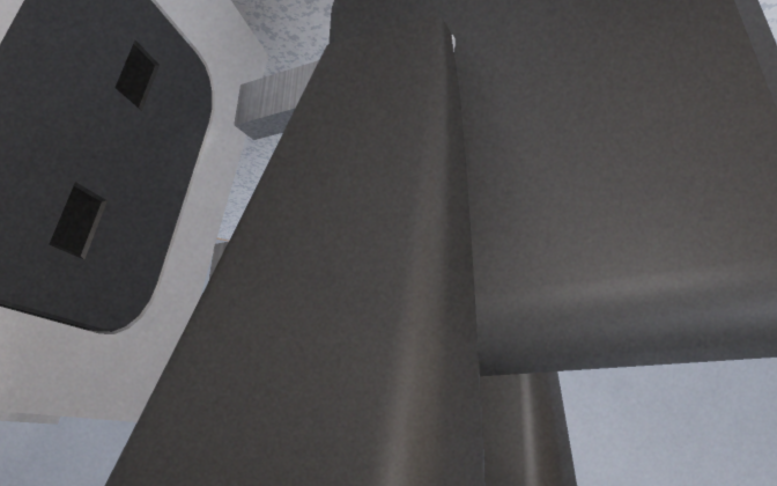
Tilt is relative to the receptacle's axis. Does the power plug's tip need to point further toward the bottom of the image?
No
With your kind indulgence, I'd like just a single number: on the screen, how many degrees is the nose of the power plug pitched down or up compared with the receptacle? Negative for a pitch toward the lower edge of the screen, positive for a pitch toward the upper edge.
-12.3°
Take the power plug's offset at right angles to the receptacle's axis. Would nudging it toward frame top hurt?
No
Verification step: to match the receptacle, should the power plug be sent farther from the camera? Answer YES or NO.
YES
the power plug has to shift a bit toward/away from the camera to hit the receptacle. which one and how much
away, 1.4 mm
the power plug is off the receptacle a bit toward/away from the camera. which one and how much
toward, 1.4 mm
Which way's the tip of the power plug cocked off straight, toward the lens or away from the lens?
Away
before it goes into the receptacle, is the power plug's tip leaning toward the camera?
no
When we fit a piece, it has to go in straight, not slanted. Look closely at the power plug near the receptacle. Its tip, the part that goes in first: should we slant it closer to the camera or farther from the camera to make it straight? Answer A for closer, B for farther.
A
